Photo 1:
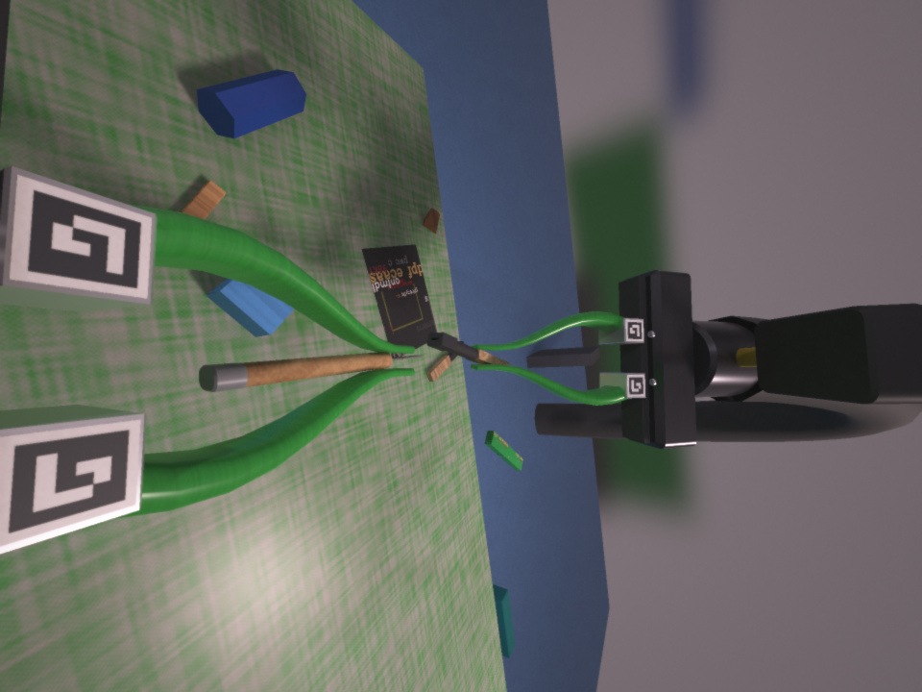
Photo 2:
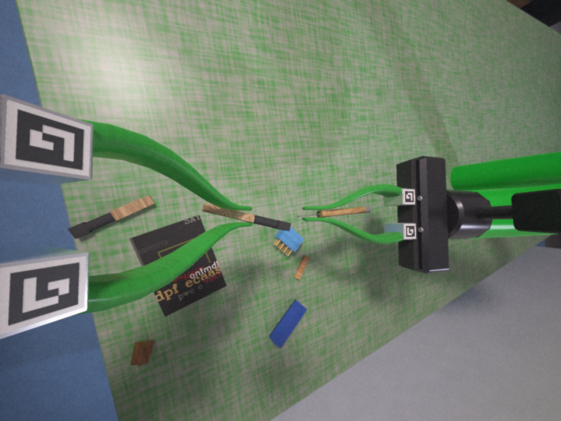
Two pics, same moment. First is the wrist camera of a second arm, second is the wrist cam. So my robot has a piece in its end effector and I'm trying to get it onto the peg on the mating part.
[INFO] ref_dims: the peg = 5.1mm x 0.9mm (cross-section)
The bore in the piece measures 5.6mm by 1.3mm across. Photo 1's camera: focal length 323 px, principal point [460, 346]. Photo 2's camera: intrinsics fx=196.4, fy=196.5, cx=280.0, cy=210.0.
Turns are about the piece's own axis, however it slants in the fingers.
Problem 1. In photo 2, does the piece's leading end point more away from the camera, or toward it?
away
